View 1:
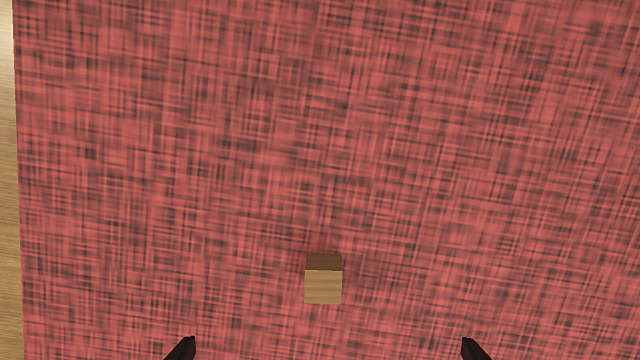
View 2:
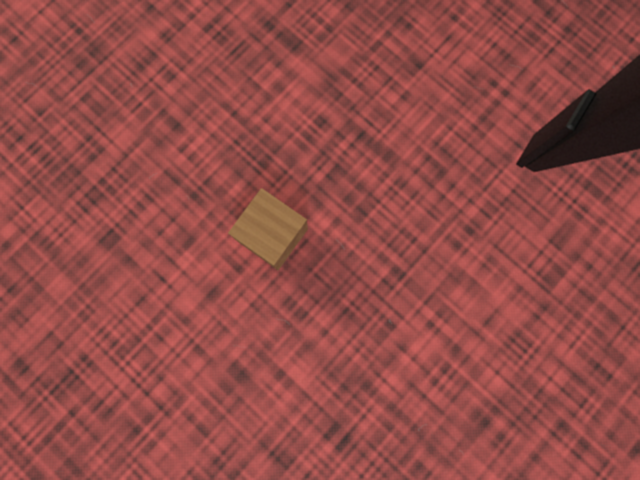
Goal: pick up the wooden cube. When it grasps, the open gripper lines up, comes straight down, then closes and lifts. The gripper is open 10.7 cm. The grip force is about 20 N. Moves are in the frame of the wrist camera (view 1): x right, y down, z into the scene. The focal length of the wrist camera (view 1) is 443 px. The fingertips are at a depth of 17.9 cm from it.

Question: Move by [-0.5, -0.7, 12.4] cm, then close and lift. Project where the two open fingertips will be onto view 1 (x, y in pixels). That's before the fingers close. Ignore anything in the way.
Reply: [239, 267] and [396, 267]

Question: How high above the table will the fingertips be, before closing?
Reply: 0.7 cm

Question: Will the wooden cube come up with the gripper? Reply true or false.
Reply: true
